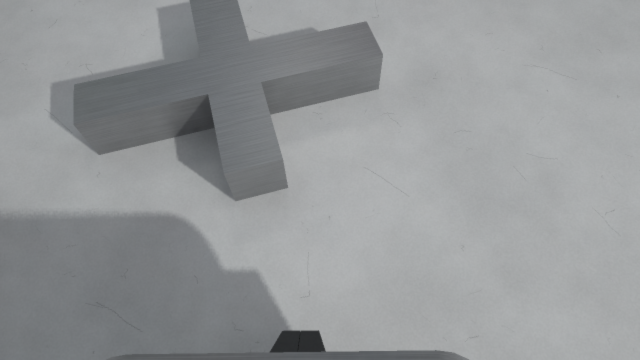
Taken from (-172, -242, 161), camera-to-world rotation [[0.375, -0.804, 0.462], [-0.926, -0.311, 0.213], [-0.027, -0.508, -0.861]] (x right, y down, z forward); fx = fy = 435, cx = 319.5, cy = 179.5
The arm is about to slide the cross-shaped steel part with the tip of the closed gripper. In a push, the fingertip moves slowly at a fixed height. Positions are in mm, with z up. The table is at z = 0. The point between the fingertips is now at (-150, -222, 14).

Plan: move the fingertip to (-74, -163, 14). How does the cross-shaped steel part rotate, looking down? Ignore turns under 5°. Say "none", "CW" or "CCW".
none
